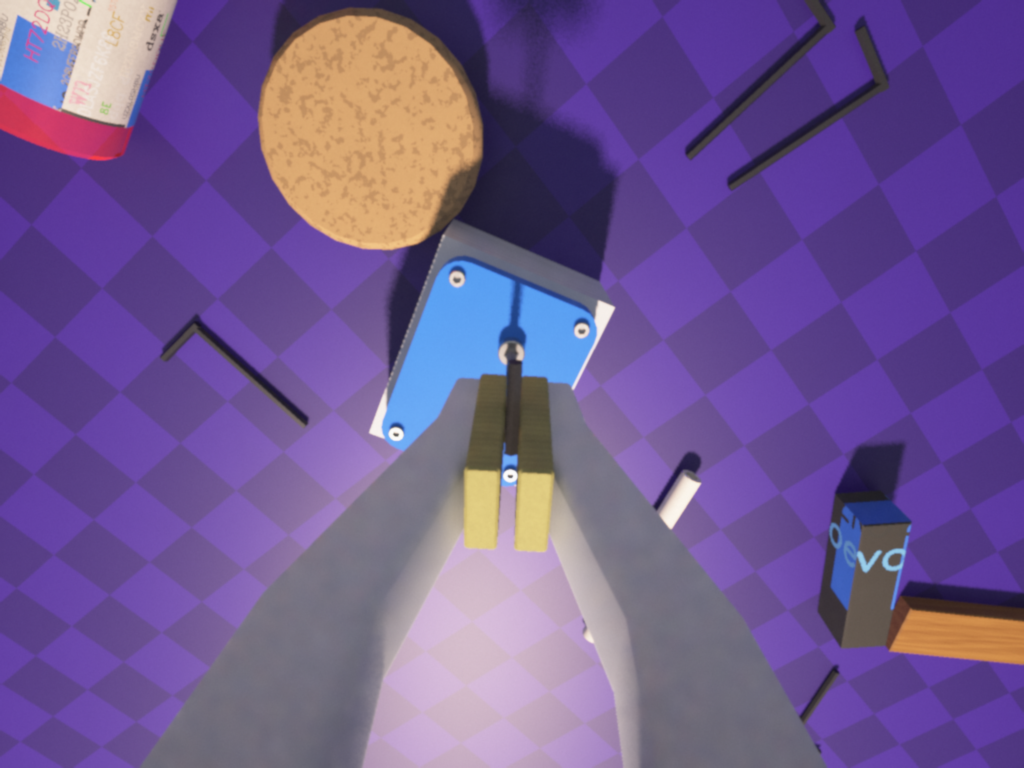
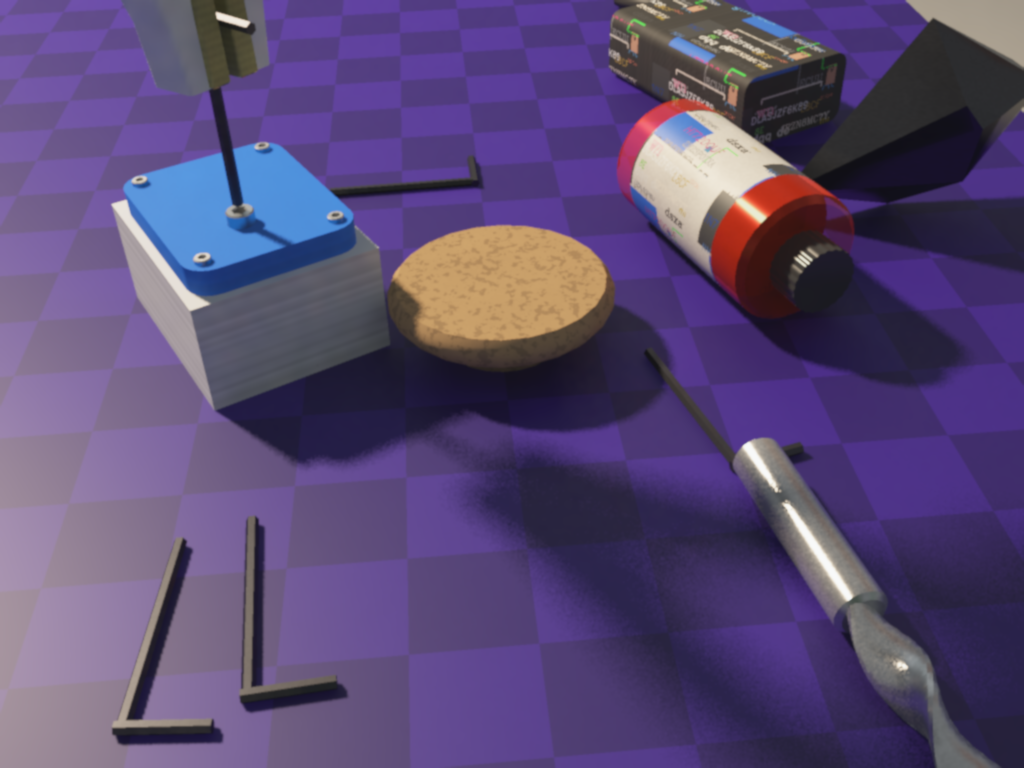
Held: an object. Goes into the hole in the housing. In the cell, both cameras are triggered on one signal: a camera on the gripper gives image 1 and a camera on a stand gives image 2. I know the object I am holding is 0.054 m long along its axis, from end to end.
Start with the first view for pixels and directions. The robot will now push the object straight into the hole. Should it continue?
No. Roll the object 20 degrees clockwise, as seen from its back end. Then guide it straight in.
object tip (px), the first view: (511, 356)
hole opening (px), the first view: (511, 354)
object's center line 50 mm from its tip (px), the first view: (511, 439)
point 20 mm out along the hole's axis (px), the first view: (511, 380)
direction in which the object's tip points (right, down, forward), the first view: [0.00, -0.39, 0.92]
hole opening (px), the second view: (239, 209)
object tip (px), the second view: (238, 204)
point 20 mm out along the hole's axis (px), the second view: (225, 143)
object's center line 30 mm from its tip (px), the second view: (217, 101)
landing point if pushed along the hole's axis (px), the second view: (239, 209)
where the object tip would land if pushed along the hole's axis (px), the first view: (511, 354)
